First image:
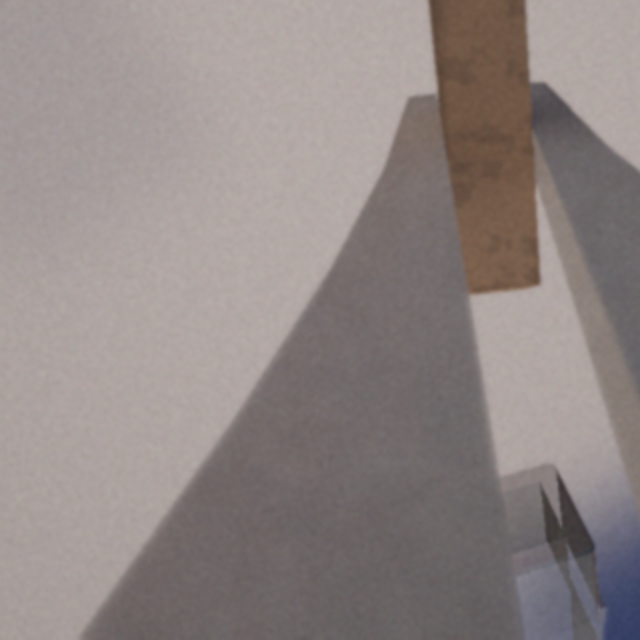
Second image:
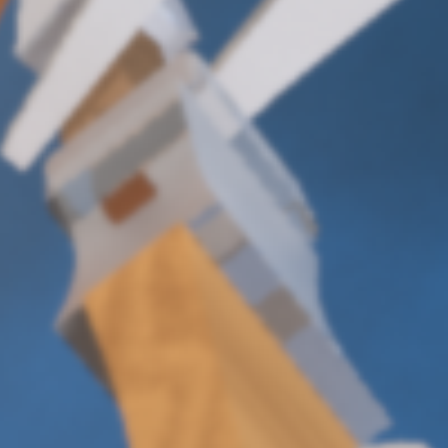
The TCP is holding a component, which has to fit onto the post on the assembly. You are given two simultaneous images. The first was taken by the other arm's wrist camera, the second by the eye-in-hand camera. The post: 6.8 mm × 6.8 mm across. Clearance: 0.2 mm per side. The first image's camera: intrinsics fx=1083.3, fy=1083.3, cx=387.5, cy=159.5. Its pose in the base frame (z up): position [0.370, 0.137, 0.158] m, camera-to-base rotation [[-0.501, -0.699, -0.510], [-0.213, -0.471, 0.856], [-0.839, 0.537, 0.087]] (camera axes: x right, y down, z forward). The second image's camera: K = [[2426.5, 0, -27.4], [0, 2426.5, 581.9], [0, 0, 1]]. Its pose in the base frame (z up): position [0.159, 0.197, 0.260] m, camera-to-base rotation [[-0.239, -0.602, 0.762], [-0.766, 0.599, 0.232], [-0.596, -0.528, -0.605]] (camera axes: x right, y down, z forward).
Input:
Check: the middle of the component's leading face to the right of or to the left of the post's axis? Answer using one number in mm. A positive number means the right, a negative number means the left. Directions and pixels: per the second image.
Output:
1.8

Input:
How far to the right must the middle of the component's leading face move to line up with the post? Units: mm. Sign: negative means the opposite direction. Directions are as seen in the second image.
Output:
-1.8

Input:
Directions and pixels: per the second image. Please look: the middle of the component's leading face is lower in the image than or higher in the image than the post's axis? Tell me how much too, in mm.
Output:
Higher, 2.2 mm

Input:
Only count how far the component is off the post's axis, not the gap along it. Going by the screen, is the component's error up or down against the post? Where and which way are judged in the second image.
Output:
The error is up on the screen.

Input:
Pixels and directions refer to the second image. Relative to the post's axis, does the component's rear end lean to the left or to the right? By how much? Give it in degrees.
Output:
0 degrees

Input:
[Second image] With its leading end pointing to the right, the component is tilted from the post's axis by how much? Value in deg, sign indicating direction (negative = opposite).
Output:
0

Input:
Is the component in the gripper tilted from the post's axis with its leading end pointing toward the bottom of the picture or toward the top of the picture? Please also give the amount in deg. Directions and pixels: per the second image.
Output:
Up, 3 degrees

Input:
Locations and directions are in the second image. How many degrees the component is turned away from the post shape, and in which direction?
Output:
12° clockwise

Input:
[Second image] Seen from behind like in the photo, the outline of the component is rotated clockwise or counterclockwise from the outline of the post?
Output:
clockwise

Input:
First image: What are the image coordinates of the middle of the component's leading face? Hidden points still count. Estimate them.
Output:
(517, 519)

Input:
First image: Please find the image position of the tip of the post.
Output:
(496, 277)

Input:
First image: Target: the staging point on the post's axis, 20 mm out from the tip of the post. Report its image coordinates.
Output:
(509, 444)

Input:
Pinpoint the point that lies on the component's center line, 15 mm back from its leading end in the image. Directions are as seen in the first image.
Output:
(530, 614)

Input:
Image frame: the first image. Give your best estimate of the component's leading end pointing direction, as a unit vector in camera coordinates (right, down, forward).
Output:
[-0.15, -0.84, -0.53]

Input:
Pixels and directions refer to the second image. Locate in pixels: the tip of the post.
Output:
(127, 141)

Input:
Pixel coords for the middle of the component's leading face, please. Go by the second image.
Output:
(172, 177)

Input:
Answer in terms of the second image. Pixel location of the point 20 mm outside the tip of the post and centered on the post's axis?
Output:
(138, 191)

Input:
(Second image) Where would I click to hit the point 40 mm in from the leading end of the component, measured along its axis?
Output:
(222, 368)

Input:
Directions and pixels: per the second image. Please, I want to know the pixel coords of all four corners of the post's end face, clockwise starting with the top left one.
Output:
(124, 99), (169, 137), (131, 183), (85, 145)

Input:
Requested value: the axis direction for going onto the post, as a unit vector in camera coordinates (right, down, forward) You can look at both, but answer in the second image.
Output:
[0.03, -0.33, 0.94]

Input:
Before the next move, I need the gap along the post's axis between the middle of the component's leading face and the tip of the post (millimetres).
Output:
27.1 mm

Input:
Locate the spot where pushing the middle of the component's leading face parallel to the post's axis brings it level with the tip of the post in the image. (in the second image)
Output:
(152, 111)

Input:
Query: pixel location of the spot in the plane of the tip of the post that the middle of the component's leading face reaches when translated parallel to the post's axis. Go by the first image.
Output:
(500, 296)
